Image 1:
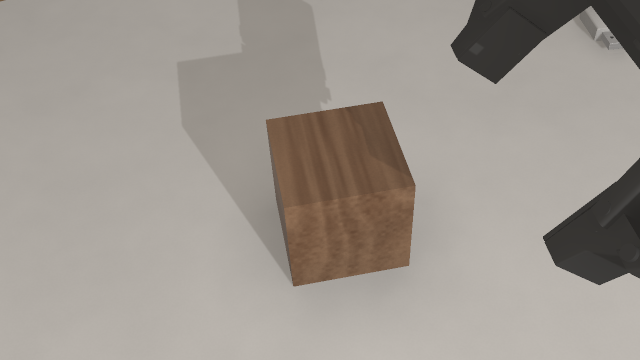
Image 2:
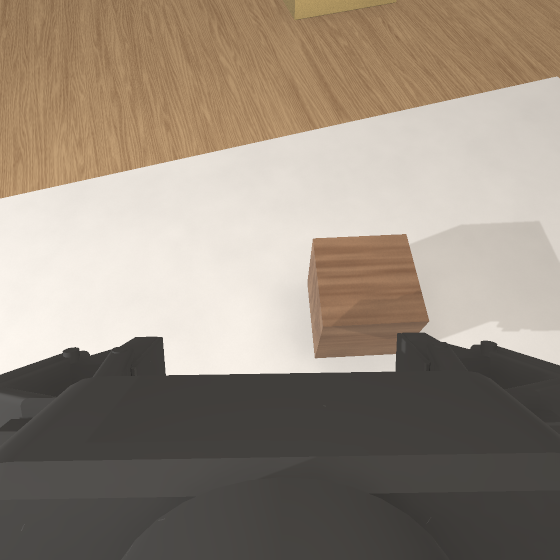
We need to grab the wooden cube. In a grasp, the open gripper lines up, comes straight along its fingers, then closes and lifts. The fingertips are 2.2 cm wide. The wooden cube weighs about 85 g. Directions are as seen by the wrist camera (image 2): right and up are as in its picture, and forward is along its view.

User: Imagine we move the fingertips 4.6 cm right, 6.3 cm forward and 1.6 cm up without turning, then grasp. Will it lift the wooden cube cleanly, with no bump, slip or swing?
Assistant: Yes

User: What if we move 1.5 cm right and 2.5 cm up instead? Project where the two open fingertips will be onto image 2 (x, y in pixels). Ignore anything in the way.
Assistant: (204, 295) and (434, 291)

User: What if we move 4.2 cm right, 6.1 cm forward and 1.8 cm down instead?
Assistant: (278, 371) and (437, 369)

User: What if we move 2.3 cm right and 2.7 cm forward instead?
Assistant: (235, 349) and (427, 346)

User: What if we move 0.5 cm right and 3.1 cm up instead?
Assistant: (178, 281) and (408, 277)
